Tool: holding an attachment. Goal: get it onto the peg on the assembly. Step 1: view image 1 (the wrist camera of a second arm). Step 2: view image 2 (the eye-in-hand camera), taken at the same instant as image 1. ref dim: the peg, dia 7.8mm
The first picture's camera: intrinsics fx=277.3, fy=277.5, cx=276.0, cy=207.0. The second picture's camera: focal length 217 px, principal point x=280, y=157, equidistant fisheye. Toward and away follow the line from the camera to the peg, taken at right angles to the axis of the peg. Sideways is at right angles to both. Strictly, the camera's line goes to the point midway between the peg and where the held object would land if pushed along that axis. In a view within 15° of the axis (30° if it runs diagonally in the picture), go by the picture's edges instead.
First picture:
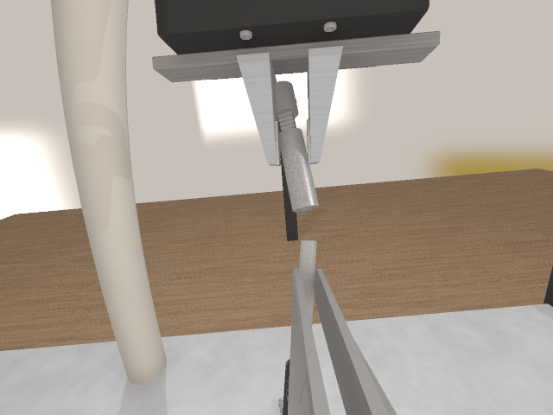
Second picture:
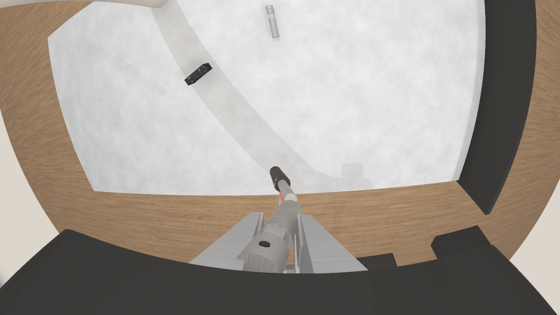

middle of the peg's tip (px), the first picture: x=308, y=240
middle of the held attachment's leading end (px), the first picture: x=305, y=209
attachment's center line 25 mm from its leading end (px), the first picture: x=295, y=160
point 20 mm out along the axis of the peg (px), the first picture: x=311, y=200
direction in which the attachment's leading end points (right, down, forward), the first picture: [0.19, 0.97, -0.18]
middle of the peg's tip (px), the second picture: x=290, y=199
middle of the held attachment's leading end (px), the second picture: x=290, y=211
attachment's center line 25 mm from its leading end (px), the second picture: x=282, y=226
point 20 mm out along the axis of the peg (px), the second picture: x=296, y=208
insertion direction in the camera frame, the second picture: [-0.08, -0.04, 1.00]
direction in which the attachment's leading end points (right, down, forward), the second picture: [0.18, -0.02, 0.98]
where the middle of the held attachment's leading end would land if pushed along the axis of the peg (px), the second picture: x=286, y=204
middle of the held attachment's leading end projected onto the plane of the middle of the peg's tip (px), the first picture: x=304, y=239

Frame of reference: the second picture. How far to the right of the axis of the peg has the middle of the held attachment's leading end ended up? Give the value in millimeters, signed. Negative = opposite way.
-3.5

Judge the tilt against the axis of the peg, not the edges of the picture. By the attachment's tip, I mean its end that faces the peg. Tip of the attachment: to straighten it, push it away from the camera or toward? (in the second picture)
Toward

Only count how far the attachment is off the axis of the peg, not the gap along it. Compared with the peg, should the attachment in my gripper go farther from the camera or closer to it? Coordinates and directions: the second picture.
It should go closer to the camera.

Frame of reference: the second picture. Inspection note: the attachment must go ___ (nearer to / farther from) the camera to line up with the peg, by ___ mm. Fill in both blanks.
Nearer to, 1.6 mm

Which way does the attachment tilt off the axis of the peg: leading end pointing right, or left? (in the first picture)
right

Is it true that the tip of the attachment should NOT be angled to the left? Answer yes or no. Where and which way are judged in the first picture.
no

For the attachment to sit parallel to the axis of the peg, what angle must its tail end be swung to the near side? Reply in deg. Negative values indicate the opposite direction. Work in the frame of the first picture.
+1
